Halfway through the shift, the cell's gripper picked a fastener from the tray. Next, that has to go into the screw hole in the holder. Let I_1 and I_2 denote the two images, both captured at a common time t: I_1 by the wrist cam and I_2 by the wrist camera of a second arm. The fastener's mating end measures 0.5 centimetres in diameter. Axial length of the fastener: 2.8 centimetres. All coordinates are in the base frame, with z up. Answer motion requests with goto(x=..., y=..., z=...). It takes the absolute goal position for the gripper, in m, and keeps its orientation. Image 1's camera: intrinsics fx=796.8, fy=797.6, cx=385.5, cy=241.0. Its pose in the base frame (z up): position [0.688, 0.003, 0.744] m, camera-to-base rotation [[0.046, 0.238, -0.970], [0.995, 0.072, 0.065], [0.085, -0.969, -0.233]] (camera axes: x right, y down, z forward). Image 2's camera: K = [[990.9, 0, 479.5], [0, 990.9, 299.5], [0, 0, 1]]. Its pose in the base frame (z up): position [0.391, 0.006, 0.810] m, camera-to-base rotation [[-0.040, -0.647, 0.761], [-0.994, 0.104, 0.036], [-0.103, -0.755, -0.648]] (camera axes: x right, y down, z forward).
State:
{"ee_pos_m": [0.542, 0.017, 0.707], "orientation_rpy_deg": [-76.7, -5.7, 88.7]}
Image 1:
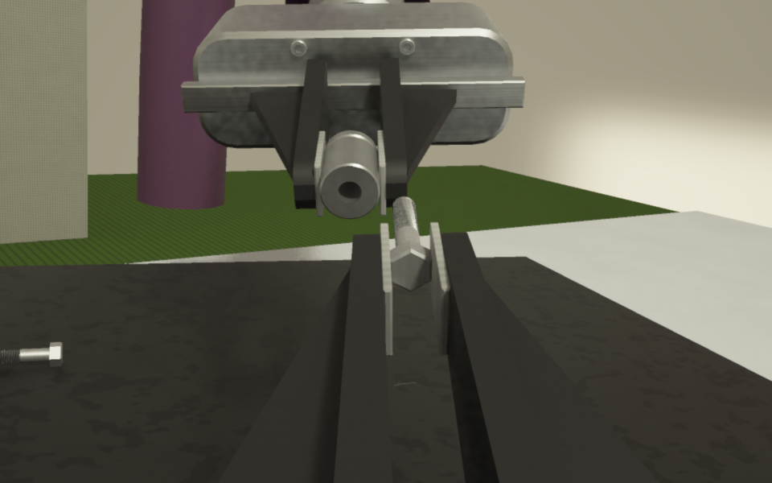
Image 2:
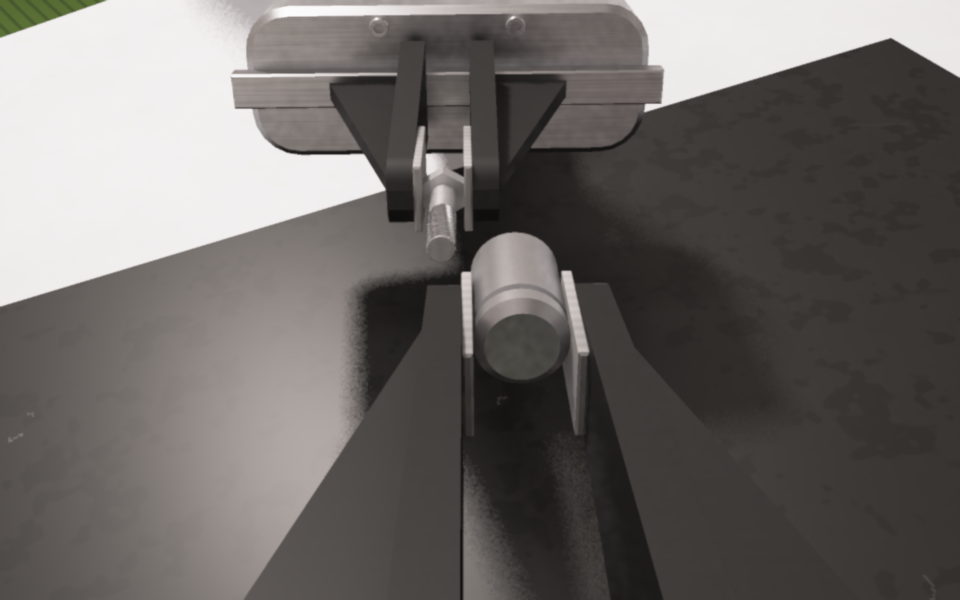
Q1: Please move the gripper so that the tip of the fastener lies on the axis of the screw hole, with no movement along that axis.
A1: goto(x=0.542, y=0.005, z=0.706)
